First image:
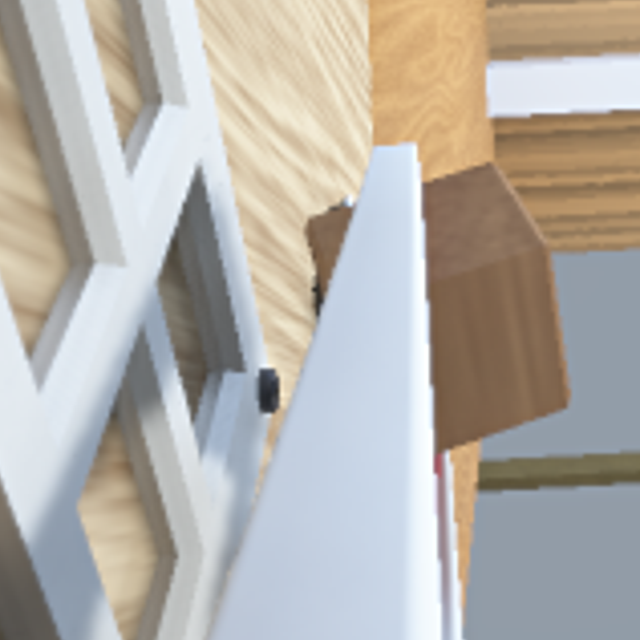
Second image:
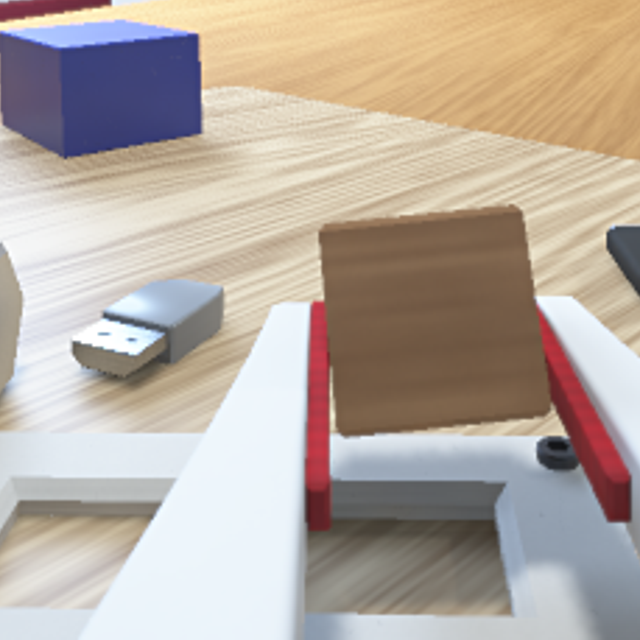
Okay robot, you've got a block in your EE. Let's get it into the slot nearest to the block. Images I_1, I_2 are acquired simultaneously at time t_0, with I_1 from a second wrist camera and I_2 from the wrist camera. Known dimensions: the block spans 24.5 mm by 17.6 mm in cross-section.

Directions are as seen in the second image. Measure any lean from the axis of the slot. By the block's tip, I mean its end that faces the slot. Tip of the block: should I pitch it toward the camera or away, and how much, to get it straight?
Away, 18.2°
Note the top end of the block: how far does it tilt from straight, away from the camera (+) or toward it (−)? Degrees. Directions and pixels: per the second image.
18.2°
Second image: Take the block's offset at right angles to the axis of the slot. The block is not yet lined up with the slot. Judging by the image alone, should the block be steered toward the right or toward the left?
Toward the left
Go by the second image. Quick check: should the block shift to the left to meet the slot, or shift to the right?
It should shift to the left.
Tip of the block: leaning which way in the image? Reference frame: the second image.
Right
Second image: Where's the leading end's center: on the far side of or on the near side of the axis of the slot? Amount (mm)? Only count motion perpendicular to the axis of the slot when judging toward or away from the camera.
far side, 3.8 mm
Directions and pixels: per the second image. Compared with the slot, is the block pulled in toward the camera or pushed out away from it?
Pushed out
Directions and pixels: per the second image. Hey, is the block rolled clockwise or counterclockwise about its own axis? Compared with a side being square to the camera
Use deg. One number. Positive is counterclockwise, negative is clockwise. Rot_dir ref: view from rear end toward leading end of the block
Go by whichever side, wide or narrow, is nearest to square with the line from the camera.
4.2
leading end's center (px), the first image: (341, 347)
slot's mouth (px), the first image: (206, 333)
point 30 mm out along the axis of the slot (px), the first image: (484, 318)
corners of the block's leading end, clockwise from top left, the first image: (304, 230), (337, 314), (379, 463), (345, 376)
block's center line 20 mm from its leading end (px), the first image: (508, 293)
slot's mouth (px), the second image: (392, 540)
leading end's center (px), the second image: (438, 413)
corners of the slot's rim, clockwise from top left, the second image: (290, 488), (494, 490), (516, 603), (272, 598)
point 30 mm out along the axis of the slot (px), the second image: (386, 293)
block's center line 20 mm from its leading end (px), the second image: (417, 243)
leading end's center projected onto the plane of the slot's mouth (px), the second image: (440, 520)
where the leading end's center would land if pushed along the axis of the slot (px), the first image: (222, 354)
